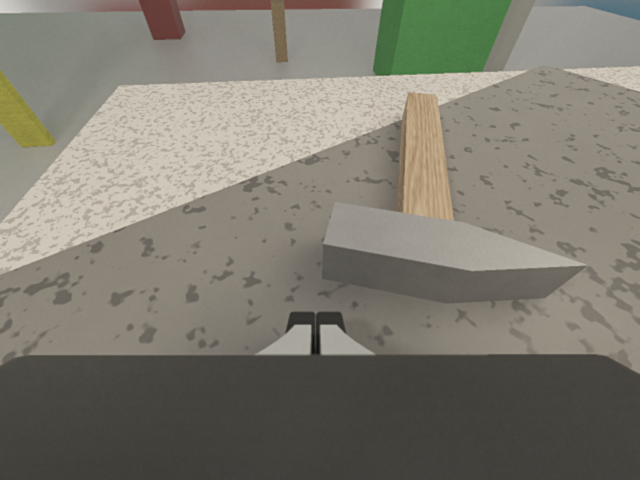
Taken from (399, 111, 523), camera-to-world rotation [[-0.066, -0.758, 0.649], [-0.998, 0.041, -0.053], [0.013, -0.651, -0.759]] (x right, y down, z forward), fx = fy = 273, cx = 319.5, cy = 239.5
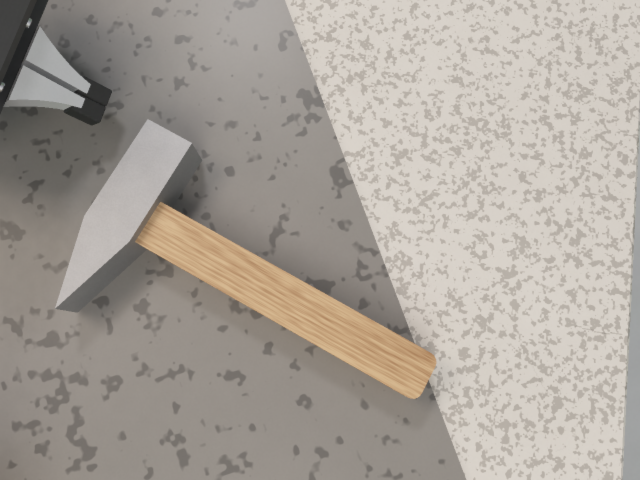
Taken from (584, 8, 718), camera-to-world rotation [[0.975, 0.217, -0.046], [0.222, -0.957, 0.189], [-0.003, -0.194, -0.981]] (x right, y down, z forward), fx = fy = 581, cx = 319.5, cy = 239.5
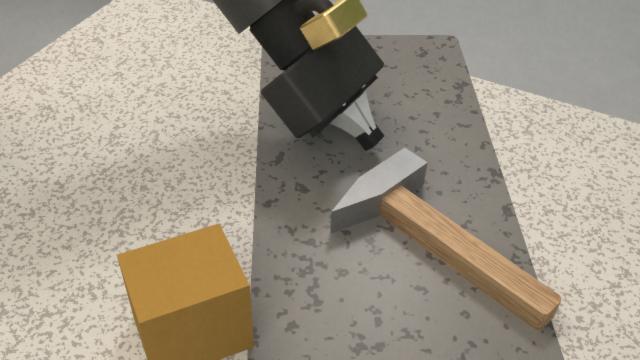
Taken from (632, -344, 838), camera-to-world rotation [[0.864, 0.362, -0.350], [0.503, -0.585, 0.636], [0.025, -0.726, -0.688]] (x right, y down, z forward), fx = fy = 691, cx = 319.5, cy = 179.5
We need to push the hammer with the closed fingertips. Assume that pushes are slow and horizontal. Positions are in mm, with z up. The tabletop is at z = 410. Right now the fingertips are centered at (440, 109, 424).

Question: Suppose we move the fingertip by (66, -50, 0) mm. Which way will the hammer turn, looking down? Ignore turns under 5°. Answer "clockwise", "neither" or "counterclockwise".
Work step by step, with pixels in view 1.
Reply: The push goes from (315, 329) to (400, 205).
In view 1, it goes mostly up.
The center of mass is at (417, 243).
The push's line passes left of the center of mass.
Pushing up, left of the center of mass, turns it clockwise.
Answer: clockwise

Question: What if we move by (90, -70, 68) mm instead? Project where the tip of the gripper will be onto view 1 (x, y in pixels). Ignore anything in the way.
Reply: (473, 42)
